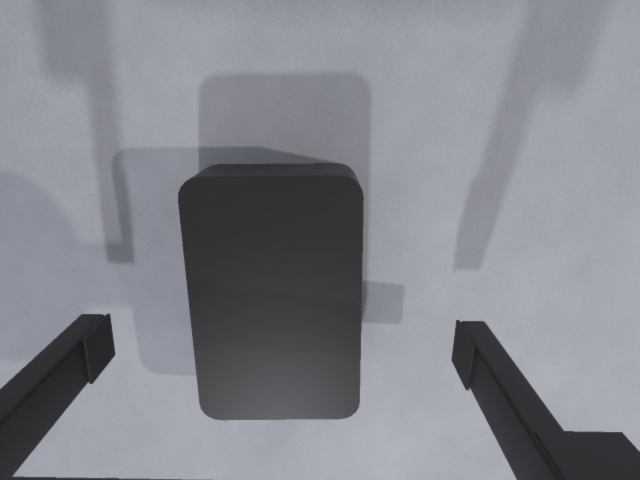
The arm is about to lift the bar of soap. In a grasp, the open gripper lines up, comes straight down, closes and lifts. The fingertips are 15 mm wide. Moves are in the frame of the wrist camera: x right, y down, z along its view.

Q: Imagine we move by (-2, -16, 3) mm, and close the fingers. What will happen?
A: It's held firmly, and lifts cleanly.

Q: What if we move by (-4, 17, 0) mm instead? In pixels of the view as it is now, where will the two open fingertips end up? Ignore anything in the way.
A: (101, 388) and (441, 393)

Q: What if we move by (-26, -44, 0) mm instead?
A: (30, 194) and (371, 200)
